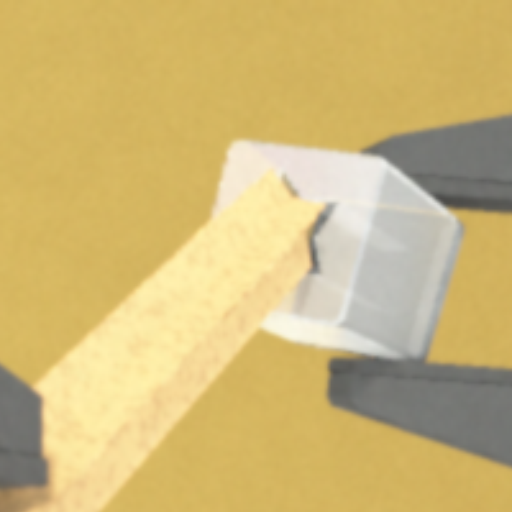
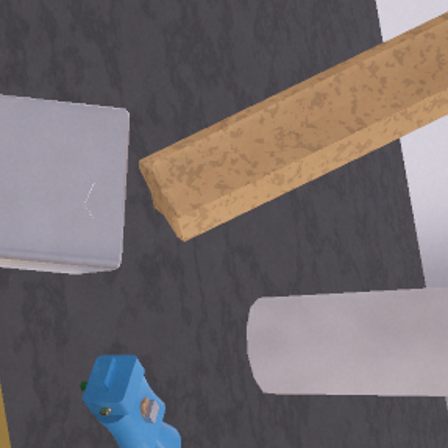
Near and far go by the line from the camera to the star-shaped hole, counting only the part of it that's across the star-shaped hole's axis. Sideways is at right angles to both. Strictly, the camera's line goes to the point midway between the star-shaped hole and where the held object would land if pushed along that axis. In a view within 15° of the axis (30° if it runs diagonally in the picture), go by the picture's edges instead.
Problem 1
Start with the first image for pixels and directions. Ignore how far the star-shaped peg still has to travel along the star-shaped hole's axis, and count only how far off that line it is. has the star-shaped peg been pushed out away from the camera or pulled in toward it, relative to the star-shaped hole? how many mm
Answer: pulled in toward the camera, 2 mm
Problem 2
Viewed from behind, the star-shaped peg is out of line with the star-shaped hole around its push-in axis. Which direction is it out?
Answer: Clockwise
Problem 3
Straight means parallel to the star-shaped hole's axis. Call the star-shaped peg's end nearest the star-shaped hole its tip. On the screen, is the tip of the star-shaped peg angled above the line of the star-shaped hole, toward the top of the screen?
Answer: Yes
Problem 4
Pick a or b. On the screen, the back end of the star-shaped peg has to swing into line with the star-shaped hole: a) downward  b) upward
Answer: b
